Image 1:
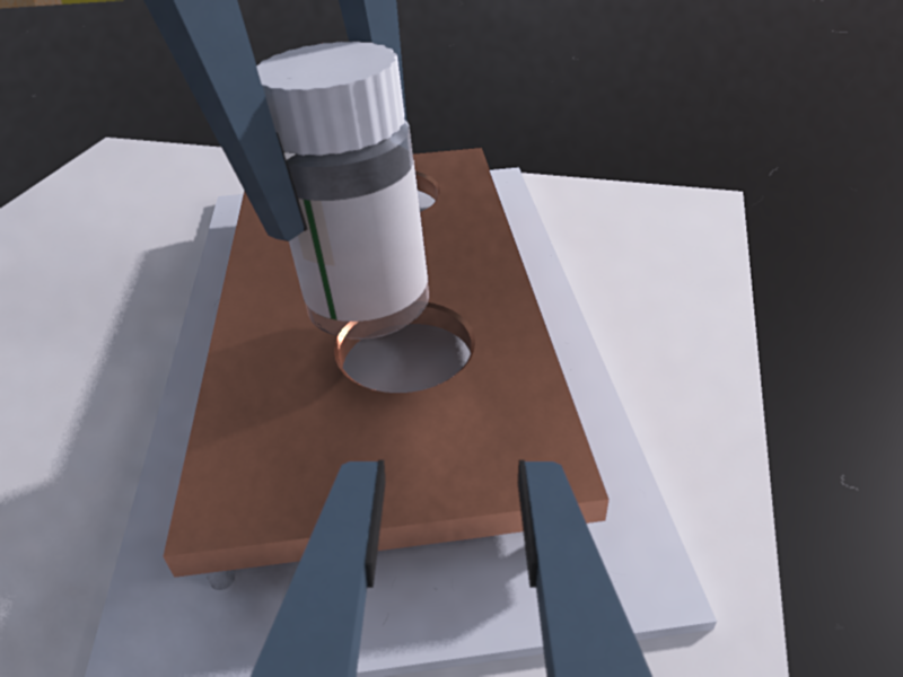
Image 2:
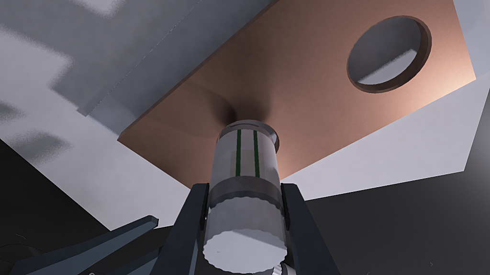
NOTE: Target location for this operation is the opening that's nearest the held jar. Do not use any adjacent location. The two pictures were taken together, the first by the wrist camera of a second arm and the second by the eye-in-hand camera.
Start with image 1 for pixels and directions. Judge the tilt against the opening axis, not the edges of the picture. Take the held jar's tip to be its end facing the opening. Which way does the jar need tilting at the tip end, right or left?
Left
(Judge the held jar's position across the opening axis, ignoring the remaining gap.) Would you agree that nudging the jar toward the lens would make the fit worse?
No
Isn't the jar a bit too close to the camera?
No
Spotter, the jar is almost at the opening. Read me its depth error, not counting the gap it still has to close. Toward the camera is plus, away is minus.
-4.1 mm
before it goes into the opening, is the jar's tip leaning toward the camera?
yes
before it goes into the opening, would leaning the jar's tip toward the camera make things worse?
yes
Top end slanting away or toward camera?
away
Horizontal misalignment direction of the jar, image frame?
left
